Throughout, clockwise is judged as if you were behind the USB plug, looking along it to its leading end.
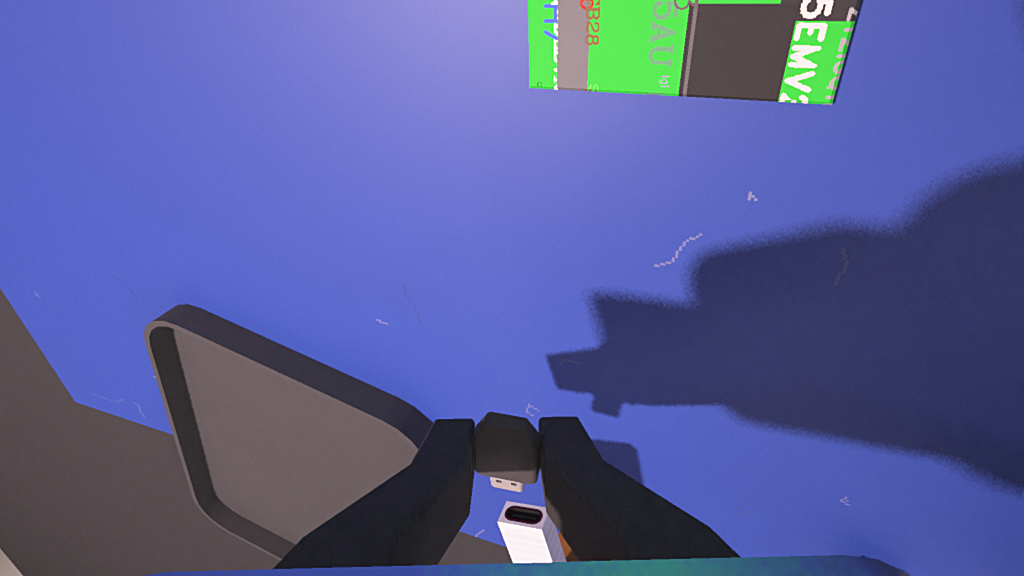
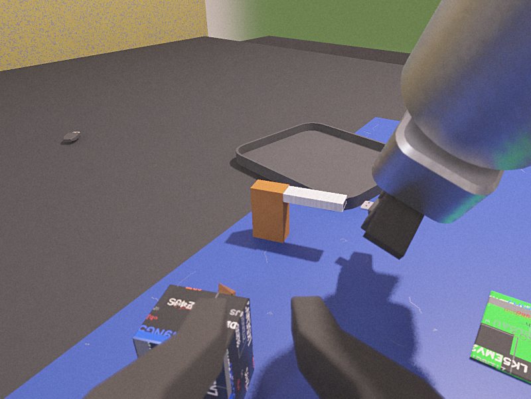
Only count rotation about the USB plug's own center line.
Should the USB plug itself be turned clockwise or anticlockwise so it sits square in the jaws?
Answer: anticlockwise
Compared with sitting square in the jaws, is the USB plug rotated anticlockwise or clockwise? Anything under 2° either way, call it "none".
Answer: clockwise
